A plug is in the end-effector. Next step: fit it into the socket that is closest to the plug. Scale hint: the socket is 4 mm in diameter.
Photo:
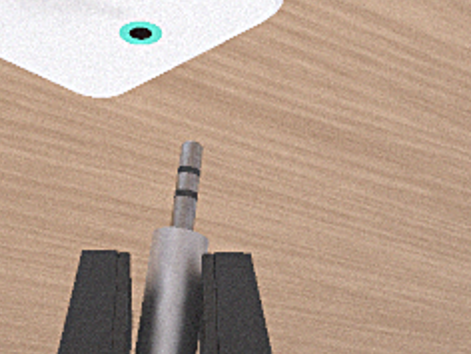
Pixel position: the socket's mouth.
[140, 33]
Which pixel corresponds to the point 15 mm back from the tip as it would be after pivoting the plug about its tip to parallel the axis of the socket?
[193, 244]
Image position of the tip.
[192, 143]
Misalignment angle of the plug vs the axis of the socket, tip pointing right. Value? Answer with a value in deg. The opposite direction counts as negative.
+8
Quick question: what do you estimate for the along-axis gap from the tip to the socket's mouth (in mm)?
18.7
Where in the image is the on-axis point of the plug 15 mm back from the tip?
[179, 244]
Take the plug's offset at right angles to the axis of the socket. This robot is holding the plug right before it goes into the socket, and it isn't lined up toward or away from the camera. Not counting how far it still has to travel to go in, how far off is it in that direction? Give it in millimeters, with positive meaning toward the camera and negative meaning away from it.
-2.1 mm
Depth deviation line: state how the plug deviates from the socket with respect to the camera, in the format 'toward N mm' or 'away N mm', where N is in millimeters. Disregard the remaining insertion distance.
away 2.1 mm
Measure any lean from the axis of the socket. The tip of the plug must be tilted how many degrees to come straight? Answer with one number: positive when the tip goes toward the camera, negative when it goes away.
-3°
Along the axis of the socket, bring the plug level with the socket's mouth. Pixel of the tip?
[191, 40]
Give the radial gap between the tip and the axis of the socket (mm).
9.1
